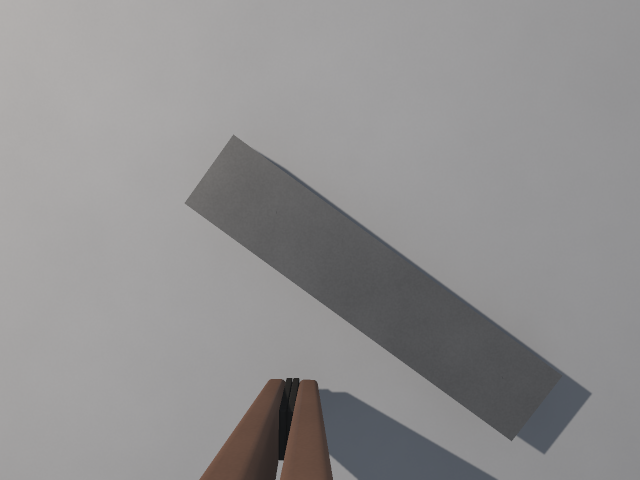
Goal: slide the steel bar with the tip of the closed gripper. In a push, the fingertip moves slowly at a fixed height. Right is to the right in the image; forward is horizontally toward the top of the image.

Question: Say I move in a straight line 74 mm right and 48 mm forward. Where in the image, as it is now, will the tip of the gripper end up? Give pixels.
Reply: [508, 261]

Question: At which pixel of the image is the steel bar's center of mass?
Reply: [372, 286]

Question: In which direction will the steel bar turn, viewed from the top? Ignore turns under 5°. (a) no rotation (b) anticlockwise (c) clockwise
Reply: b

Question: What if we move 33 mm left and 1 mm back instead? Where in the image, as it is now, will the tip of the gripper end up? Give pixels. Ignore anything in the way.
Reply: [197, 401]
